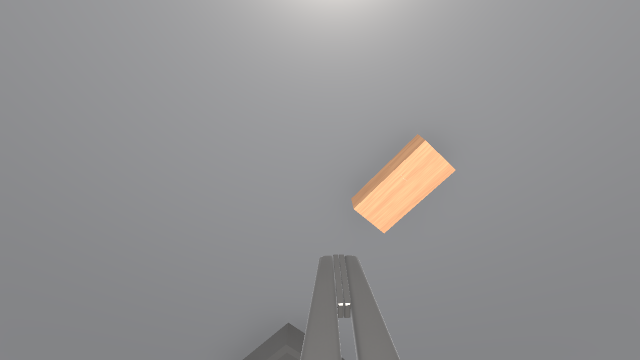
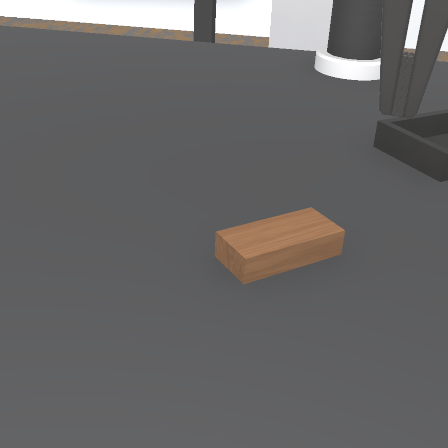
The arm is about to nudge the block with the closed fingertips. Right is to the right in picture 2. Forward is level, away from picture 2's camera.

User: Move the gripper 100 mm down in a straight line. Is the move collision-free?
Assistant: No.
